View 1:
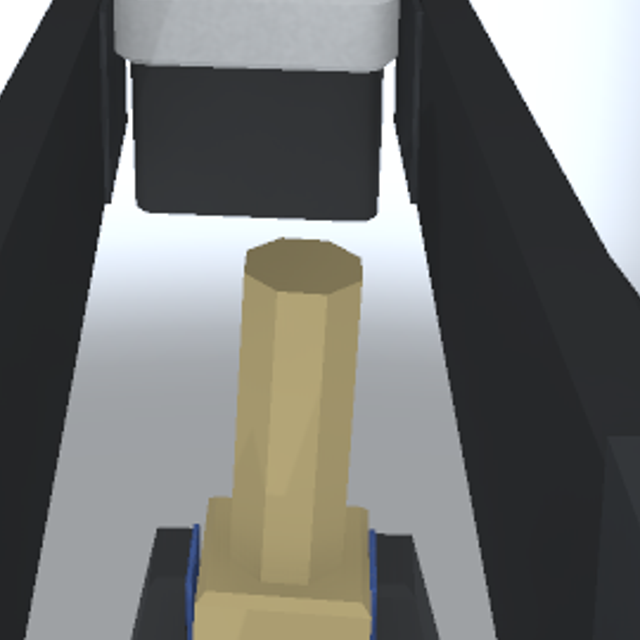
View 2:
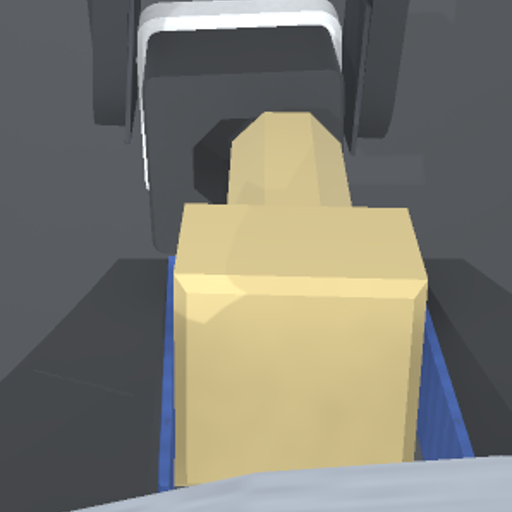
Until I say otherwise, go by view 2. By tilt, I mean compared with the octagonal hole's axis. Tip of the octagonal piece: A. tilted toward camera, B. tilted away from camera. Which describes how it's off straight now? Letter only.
B
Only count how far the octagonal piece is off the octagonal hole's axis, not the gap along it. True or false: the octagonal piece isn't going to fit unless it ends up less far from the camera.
False
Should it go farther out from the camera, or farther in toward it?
Farther out from the camera, 4.3 mm.
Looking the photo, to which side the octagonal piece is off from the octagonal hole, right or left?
Right
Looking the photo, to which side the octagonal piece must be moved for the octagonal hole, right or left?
Left
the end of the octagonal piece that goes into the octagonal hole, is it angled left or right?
right
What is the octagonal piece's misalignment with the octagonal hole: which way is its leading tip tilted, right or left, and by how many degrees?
Right, 2 degrees
